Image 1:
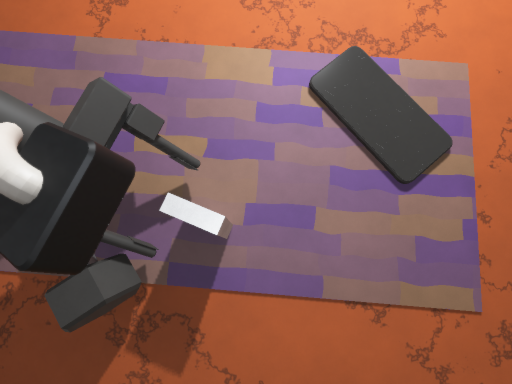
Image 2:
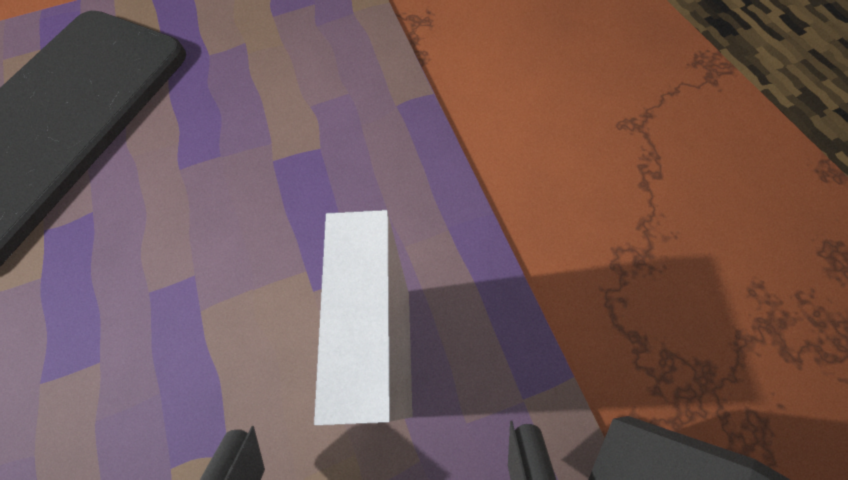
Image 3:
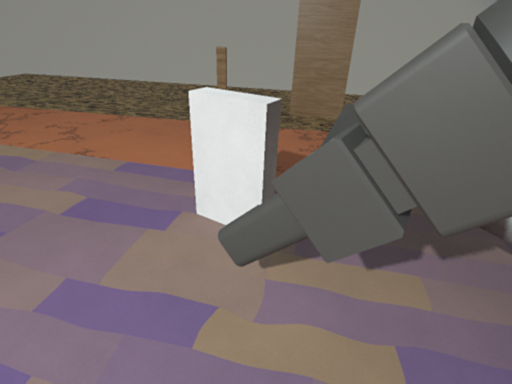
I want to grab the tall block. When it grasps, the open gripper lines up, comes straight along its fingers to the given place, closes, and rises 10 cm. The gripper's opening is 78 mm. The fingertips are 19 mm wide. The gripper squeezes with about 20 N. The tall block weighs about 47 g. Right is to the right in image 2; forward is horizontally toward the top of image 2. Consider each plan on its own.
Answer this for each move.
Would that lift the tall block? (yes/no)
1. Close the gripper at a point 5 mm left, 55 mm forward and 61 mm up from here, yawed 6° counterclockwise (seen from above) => no
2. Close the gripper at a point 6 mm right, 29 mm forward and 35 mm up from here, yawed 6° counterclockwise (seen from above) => yes
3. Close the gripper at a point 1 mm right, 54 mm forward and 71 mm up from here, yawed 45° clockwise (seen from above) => no
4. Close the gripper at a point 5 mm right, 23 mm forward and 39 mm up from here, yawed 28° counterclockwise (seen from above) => yes
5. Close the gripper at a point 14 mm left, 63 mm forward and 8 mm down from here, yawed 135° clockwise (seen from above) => no
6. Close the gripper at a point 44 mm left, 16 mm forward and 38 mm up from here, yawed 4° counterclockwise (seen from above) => no
